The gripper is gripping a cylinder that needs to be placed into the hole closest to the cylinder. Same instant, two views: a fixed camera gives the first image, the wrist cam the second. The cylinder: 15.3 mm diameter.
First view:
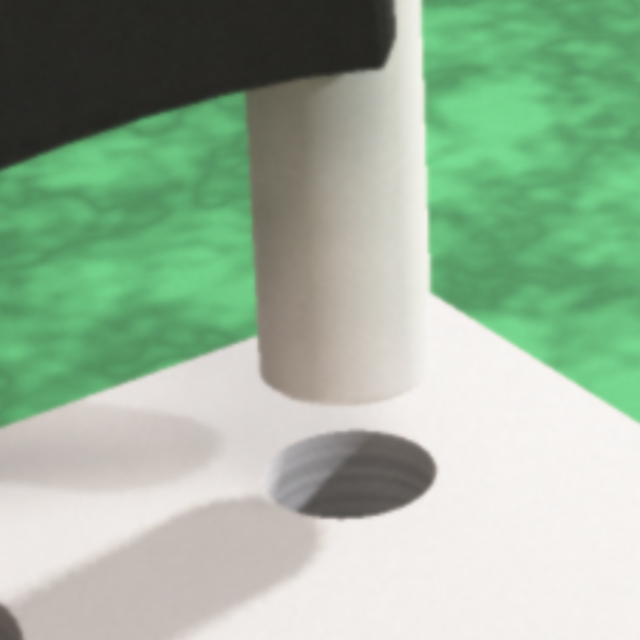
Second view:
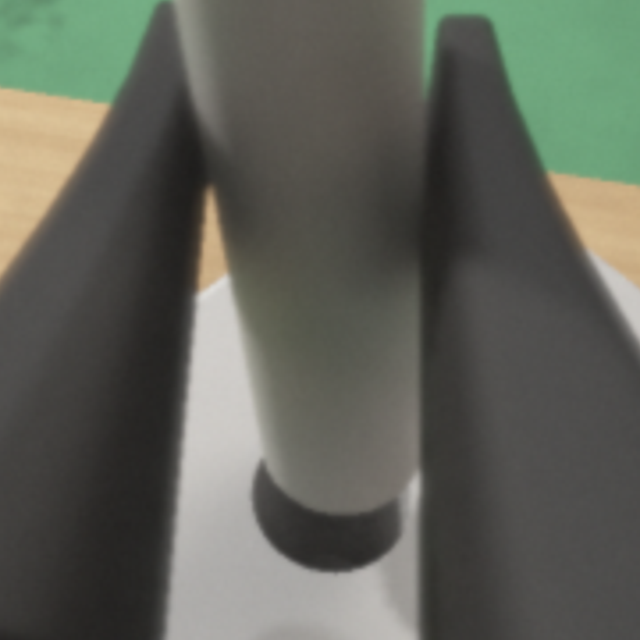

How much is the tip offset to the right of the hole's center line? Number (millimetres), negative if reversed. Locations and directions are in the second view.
0.6

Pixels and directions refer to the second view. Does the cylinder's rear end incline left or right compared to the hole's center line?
left
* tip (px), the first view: (346, 375)
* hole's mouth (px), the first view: (349, 473)
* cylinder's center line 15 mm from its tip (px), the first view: (339, 217)
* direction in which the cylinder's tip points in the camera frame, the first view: [0.04, 0.94, 0.34]
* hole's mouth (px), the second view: (331, 494)
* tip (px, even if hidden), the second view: (343, 439)
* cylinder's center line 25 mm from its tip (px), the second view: (328, 287)
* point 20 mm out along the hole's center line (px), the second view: (343, 391)
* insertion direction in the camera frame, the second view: [-0.03, 0.68, 0.73]
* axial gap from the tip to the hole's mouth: 10.5 mm
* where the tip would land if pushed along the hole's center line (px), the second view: (337, 490)
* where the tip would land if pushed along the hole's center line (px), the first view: (352, 477)
